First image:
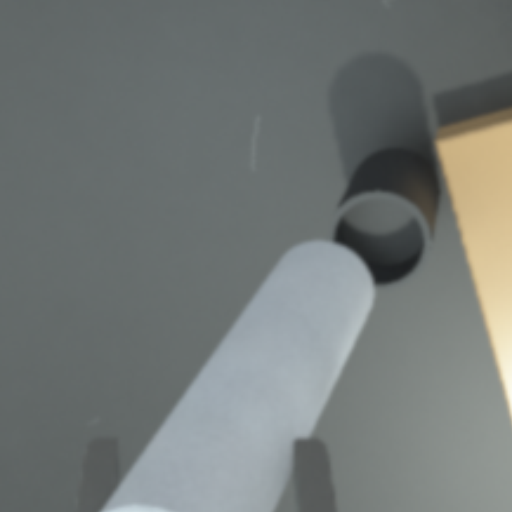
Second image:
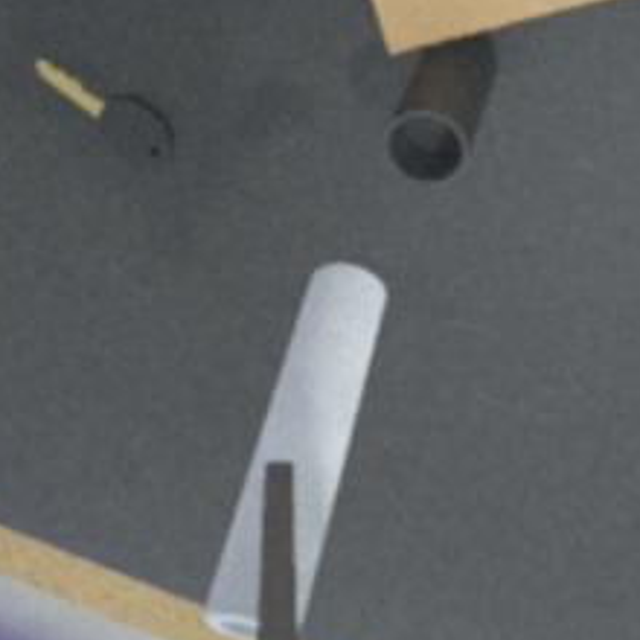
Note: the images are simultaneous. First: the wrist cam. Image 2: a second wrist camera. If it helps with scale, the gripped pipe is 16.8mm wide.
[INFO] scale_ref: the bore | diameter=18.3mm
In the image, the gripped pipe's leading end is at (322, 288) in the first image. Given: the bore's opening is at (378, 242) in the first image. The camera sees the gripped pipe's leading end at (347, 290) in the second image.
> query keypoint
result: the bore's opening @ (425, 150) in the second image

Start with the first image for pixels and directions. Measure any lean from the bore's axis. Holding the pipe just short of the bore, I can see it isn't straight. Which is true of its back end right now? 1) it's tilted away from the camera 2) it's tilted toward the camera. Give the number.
1
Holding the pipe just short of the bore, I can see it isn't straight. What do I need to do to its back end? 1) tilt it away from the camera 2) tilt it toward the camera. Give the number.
2
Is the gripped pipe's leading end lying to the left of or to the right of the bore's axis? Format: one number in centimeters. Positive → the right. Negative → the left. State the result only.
-0.64
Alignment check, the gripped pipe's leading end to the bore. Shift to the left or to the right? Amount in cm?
0.64 cm right
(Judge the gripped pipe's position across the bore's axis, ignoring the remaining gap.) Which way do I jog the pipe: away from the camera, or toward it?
away
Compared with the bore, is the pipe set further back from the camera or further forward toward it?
Further forward
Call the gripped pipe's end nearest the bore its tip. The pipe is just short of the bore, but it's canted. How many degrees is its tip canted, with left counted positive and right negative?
-4°
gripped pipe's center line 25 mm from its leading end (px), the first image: (282, 357)
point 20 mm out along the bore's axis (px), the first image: (367, 275)
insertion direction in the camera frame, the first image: [0.21, -0.37, 0.91]
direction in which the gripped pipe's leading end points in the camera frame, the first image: [0.29, -0.42, 0.86]
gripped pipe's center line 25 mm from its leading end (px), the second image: (320, 384)
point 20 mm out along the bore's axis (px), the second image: (404, 202)
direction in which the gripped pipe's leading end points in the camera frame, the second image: [0.25, -0.86, 0.45]
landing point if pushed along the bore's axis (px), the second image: (400, 164)
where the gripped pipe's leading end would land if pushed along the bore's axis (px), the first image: (355, 211)
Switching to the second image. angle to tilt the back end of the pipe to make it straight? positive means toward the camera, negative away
+4°
